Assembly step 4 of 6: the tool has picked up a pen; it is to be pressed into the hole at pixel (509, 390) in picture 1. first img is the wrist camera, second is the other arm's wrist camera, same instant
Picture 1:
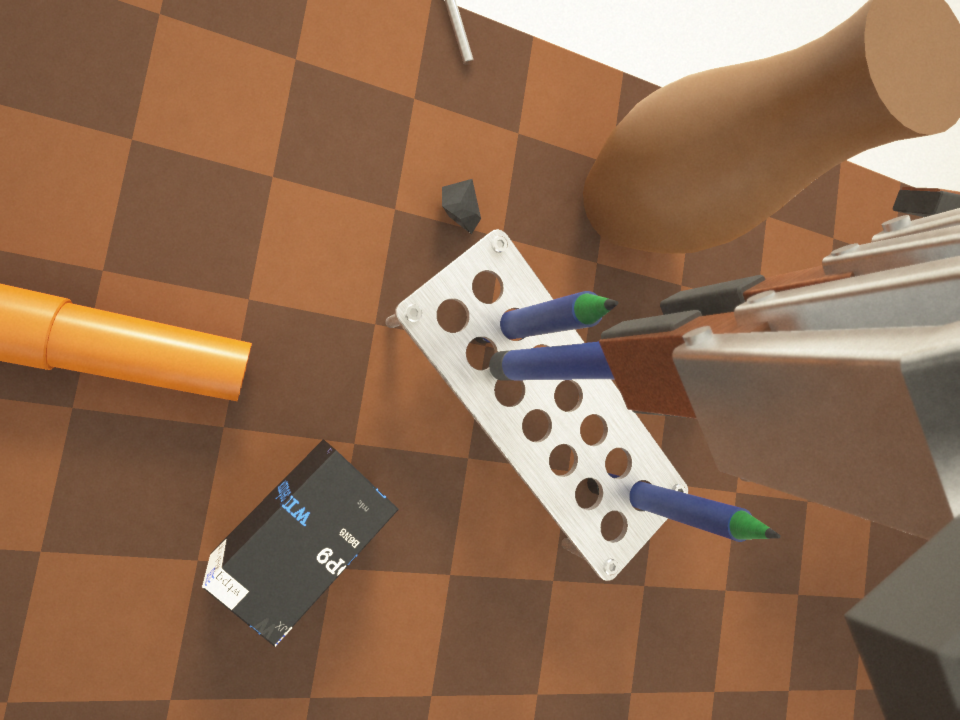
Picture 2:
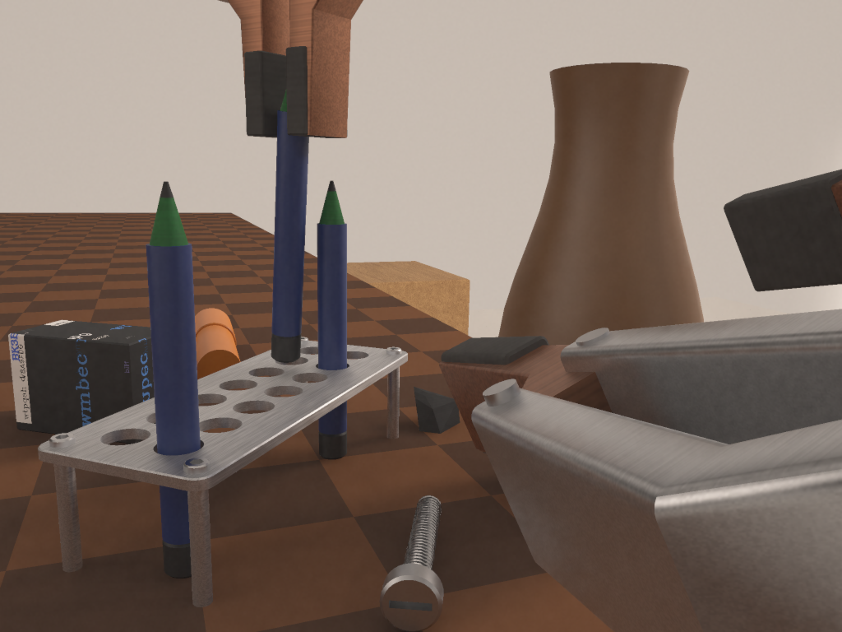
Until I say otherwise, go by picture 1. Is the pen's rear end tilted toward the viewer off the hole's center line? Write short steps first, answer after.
Leading end at (500, 365)
50 mm back along its center line: (582, 361)
If it were straight, that would be at (564, 362)
The difference has a component of 18.4 px away from the viewer
At about 2.96 px/mm, that's 18.4 / 2.96 = 6.2 mm
Its rear end leans asin(6.2 / 50) = 7° that way, so its leading end points toward the viewer
Answer: No
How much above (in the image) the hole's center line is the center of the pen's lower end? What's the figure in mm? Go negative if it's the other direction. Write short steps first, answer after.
Leading end at (500, 365), hole at (509, 390)
Gap along the axis ≈ 3.0 mm
Pushed straight in, it lands at (497, 366)
Its miss has a component of 24.2 px toward the top of the picture
Scale that way ≈ 2.64 px/mm
Offset = 24.2 / 2.64 = 9.2 mm
Answer: 9.2
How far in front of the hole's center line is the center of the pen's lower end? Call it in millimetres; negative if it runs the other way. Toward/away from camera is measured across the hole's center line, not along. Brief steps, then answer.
Picture 1: leading end at (500, 365), hole at (509, 390)
Picture 2: leading end at (285, 358), hole at (266, 372)
Let g be the gap along the axis, d the offset away from picture 1's camera, and s the offset downward in picture 1
s ≈ -9.2 mm
In picture 1 it looks -3.8 mm out along the axis: 0.39 g + 0.92 d + 0.05 s = -3.8
In picture 2 it looks 4.9 mm out along the axis: 0.96 g - 0.26 d - 0.08 s = 4.9
Solving: g = 3.0 mm, d = -4.9 mm
Answer: 4.9
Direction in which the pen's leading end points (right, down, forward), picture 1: [-0.47, 0.04, 0.88]
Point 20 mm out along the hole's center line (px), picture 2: (265, 318)
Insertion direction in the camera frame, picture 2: [-0.02, 0.98, 0.20]
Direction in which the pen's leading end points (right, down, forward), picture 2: [-0.09, 0.95, 0.30]
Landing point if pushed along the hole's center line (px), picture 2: (285, 366)
